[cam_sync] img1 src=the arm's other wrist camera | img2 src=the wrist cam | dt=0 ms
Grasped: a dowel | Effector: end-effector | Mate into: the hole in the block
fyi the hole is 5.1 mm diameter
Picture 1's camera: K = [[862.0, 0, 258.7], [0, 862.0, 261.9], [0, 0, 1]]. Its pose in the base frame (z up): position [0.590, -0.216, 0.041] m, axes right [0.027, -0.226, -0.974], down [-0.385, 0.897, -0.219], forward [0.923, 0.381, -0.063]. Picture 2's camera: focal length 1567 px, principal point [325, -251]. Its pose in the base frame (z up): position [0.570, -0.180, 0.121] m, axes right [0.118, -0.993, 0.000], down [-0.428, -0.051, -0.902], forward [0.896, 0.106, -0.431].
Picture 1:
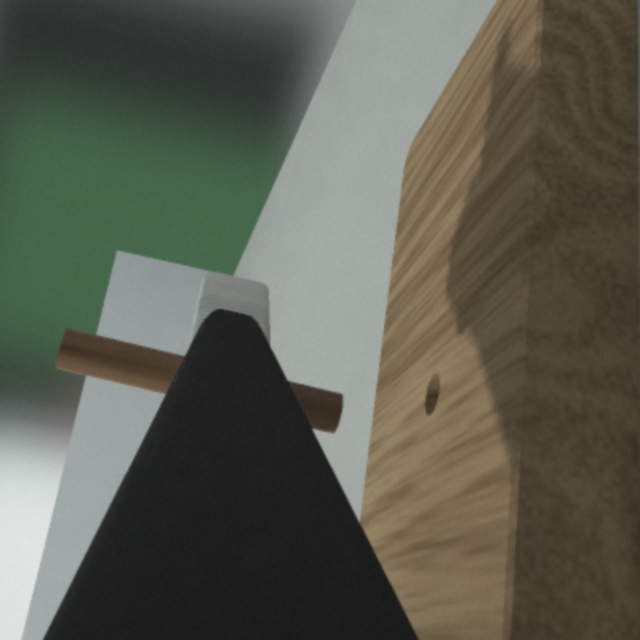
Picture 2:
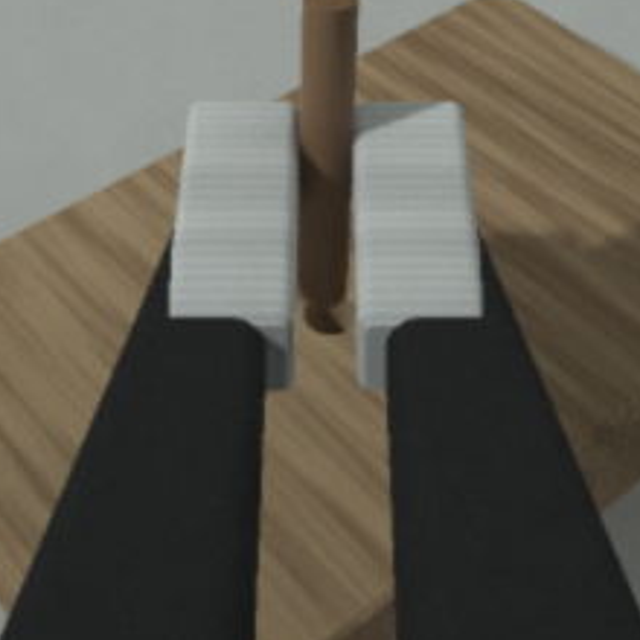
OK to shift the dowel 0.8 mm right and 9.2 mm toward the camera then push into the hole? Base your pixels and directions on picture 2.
No. That move goes the wrong way. Shift the dowel 0.8 mm right and 9.2 mm away from the camera. Then slide it straight in.
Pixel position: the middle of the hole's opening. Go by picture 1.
[432, 394]
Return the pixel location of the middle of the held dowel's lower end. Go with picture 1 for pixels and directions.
[337, 413]
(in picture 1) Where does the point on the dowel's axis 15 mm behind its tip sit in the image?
[199, 380]
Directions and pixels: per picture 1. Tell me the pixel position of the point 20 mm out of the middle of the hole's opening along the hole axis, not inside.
[265, 357]
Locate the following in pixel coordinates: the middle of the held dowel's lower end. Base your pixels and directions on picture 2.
[321, 289]
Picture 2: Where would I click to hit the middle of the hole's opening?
[330, 313]
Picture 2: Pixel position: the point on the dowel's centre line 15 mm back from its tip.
[326, 147]
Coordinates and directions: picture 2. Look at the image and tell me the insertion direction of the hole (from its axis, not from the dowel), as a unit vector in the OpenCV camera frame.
[0.00, 0.90, 0.43]
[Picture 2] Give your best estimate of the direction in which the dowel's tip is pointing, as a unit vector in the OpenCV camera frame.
[-0.02, 0.90, 0.43]
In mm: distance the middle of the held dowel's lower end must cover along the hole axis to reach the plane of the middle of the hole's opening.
12.1 mm
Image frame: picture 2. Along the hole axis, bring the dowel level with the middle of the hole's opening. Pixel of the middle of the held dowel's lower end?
[322, 393]
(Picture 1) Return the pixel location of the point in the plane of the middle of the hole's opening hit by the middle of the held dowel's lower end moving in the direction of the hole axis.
[446, 437]
